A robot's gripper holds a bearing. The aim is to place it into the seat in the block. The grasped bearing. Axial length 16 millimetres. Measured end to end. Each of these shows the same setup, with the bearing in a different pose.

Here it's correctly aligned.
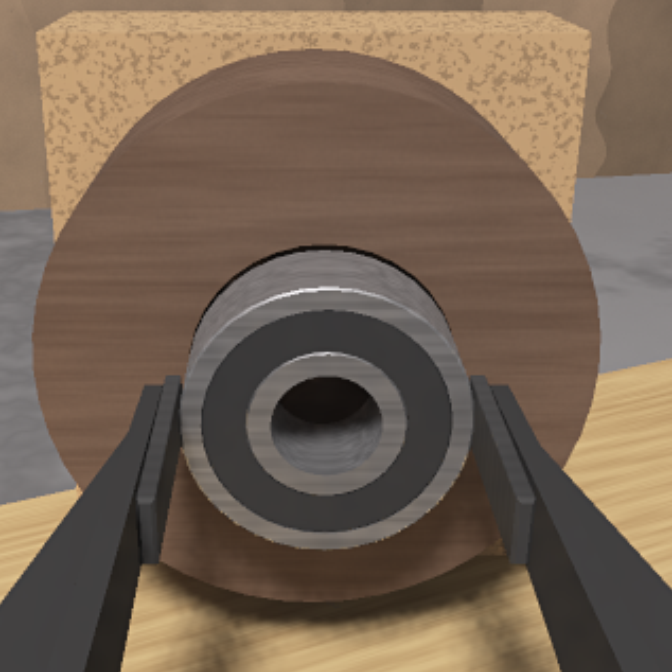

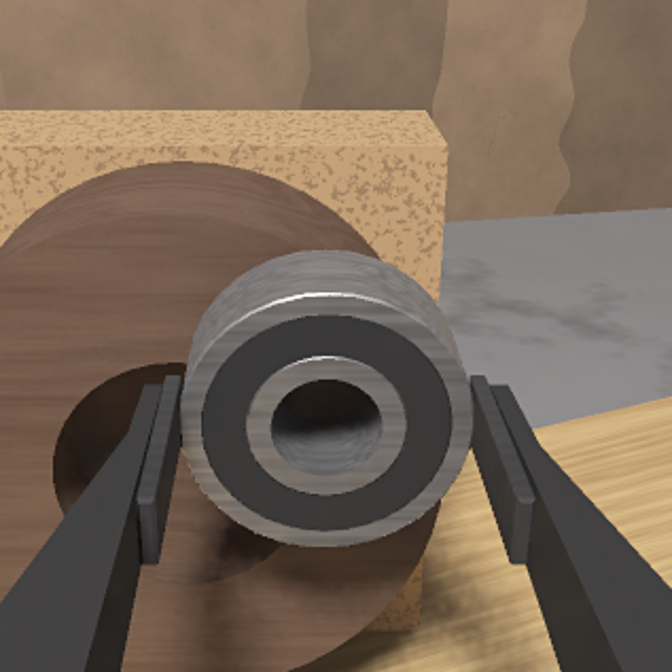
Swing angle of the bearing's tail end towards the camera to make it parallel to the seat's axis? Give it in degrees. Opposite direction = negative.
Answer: 3

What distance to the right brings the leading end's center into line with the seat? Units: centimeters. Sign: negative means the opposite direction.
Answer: -2.1
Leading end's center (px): (322, 375)

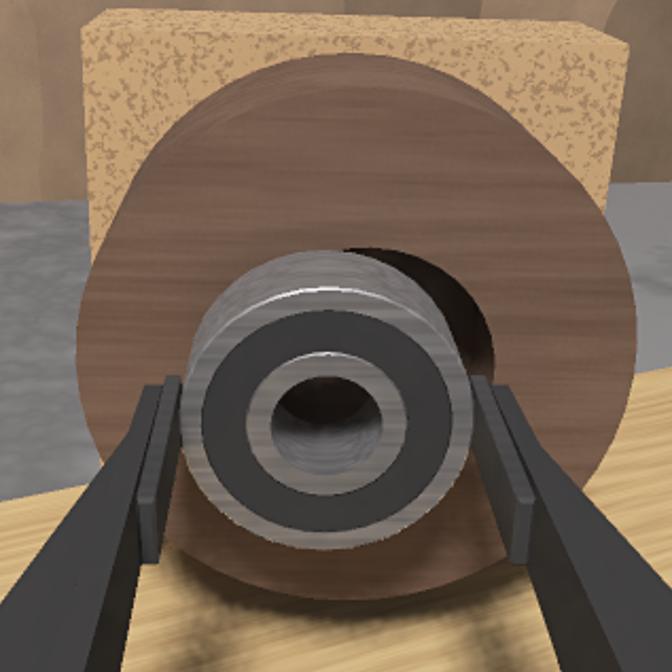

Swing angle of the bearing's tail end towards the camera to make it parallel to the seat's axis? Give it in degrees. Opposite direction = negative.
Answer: 0

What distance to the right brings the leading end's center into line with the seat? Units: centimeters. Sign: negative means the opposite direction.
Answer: 0.6
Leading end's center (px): (322, 378)

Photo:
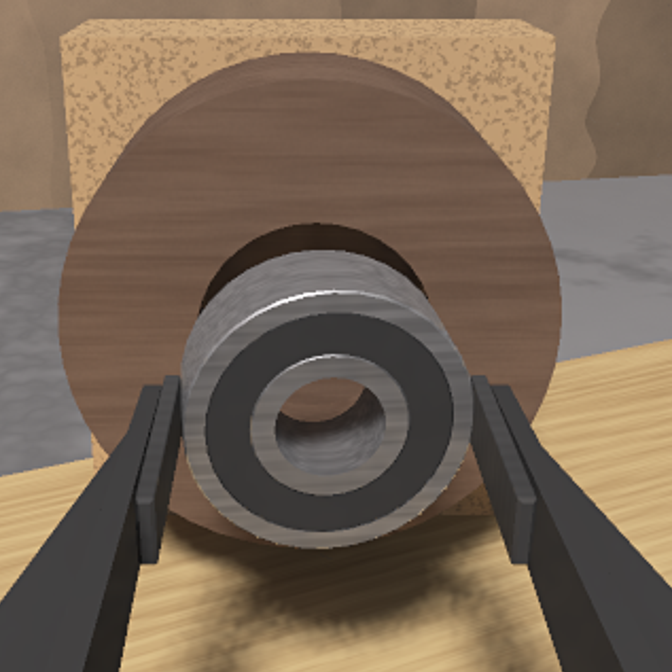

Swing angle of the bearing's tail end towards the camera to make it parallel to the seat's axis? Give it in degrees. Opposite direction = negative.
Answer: 3

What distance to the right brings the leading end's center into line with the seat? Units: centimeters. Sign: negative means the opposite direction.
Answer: 0.0
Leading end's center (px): (315, 377)

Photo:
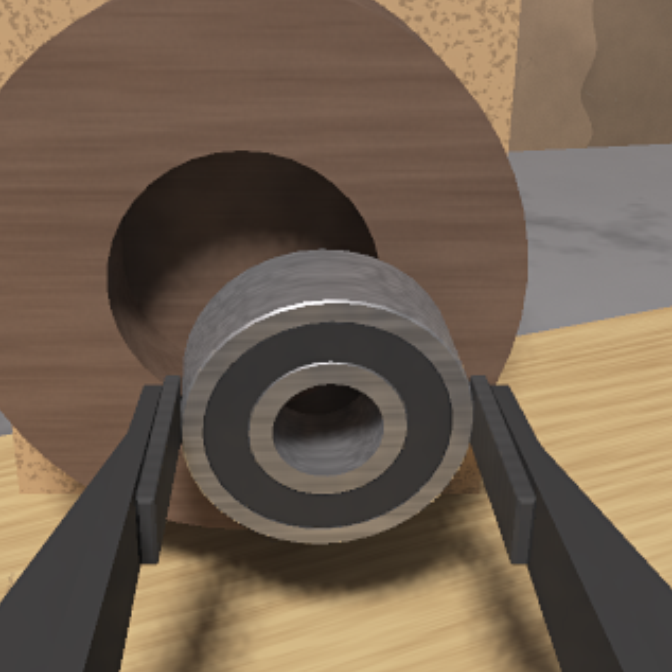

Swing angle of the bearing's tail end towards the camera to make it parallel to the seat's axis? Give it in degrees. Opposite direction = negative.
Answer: 7

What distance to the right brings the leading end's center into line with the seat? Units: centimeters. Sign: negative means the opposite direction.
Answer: -1.1
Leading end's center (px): (318, 372)

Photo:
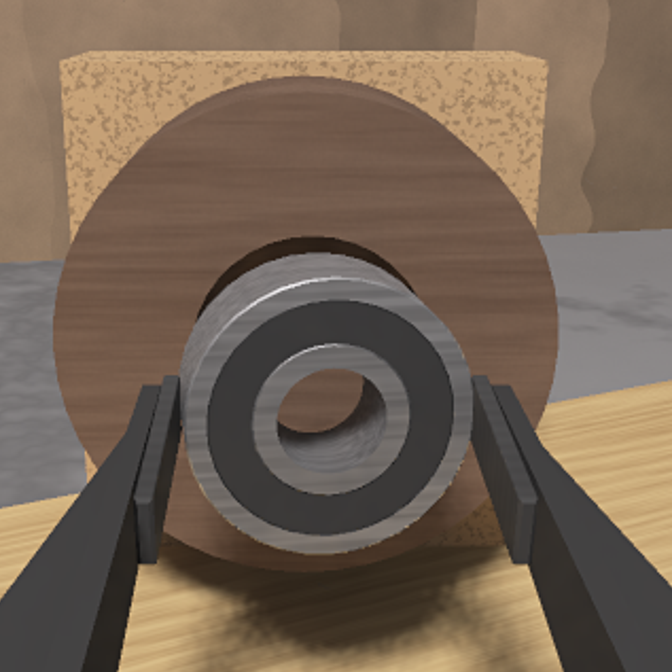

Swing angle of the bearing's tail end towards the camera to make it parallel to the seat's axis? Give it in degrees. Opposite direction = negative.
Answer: -1

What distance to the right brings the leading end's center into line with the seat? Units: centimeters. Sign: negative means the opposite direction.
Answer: 0.0
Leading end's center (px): (313, 384)

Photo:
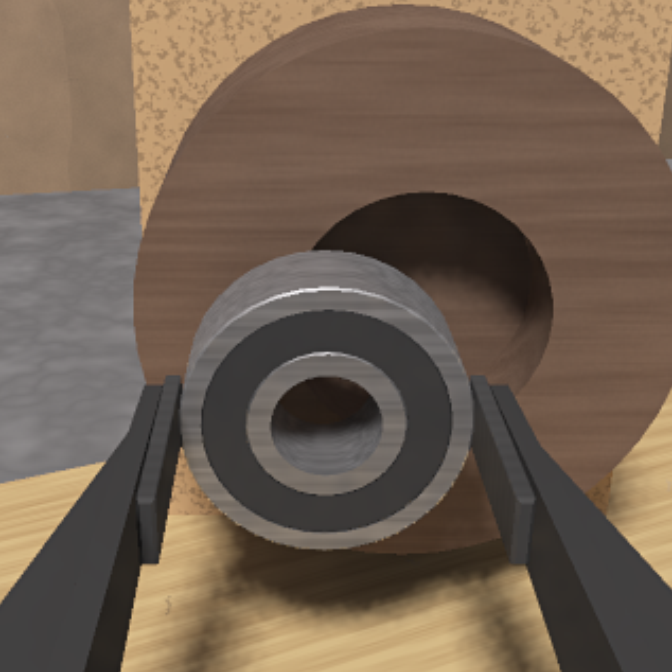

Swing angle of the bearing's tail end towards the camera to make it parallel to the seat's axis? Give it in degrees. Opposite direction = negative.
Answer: 0

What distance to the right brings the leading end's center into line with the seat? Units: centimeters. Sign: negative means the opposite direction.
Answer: 1.6
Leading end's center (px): (322, 378)

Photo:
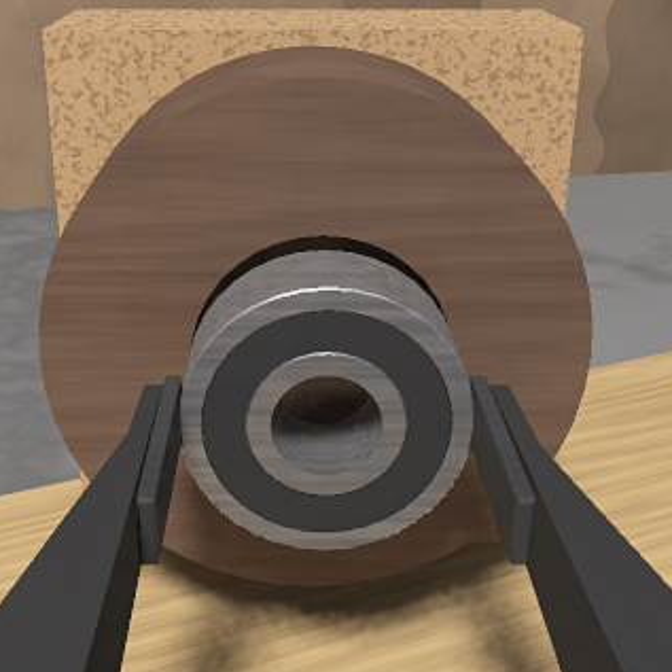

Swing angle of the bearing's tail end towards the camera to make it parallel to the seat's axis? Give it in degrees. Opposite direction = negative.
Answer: 0

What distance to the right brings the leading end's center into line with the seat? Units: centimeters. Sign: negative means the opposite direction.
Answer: 0.0
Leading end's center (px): (322, 378)
